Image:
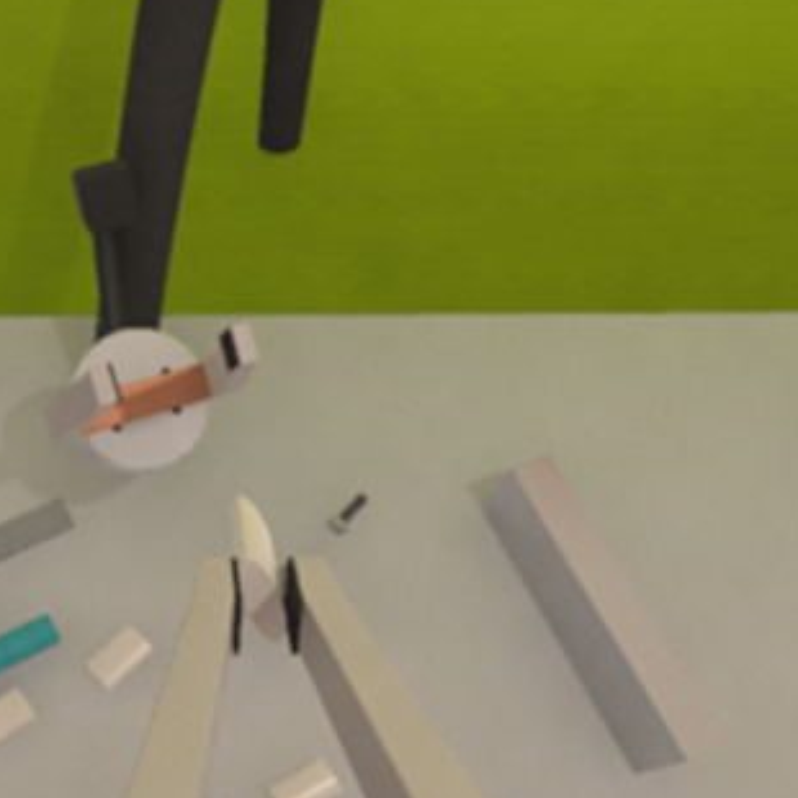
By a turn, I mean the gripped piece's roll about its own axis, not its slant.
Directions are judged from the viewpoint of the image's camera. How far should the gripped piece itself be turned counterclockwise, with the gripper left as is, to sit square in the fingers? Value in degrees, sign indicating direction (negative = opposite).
-22

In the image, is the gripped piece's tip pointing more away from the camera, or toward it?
Away

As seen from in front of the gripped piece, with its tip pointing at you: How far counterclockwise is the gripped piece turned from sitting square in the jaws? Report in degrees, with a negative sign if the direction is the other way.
-22

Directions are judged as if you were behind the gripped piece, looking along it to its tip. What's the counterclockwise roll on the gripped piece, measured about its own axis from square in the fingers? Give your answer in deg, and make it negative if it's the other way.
22

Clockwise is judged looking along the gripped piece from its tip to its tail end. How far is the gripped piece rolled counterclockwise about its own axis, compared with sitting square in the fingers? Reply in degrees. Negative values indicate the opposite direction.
-22
